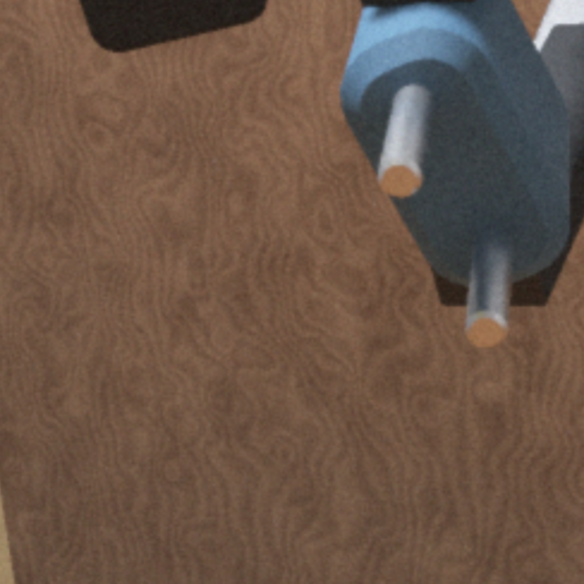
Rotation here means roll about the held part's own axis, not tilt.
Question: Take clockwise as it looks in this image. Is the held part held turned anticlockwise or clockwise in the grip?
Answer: anticlockwise

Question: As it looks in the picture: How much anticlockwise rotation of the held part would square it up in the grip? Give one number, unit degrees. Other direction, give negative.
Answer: -15

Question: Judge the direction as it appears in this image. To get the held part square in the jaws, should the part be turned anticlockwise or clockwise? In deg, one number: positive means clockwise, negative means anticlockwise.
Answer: 15

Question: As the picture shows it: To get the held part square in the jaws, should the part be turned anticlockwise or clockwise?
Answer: clockwise
